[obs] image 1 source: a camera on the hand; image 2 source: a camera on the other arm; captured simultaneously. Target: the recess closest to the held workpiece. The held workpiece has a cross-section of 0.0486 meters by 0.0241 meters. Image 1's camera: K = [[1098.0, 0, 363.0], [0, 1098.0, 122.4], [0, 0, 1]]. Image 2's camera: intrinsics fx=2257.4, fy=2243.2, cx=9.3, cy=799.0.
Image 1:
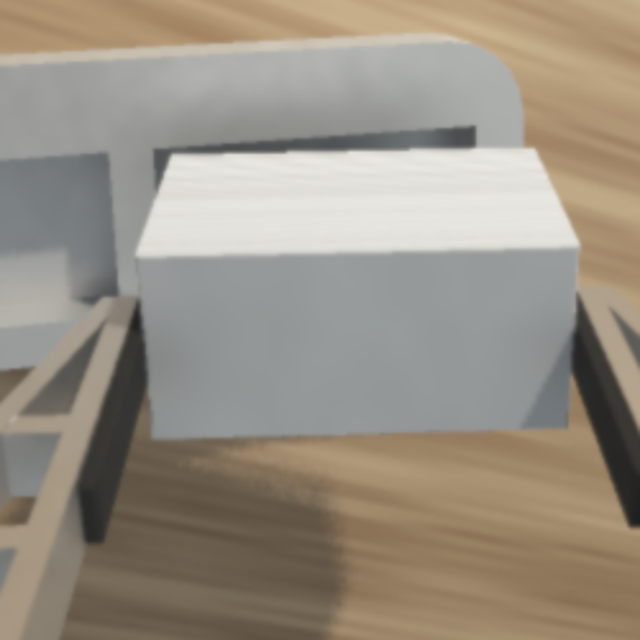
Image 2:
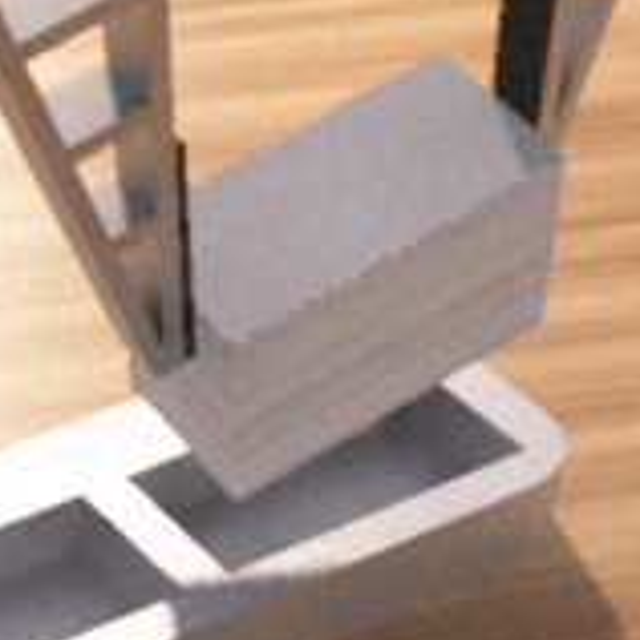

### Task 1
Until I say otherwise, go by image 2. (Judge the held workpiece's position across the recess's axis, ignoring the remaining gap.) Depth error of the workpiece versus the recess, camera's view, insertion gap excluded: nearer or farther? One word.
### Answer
farther
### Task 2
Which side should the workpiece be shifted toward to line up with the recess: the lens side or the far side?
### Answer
the lens side
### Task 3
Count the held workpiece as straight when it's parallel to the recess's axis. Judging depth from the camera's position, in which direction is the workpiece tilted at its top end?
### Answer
Toward the camera's position
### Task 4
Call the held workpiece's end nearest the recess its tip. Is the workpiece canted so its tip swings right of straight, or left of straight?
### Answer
Right
